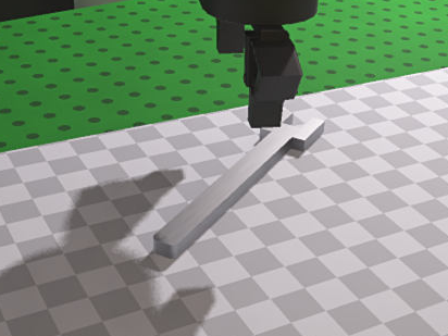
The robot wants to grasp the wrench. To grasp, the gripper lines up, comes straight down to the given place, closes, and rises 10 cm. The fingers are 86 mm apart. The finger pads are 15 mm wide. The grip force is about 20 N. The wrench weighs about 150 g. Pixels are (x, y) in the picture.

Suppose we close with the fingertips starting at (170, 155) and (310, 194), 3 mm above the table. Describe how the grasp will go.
It's held firmly, and lifts cleanly.
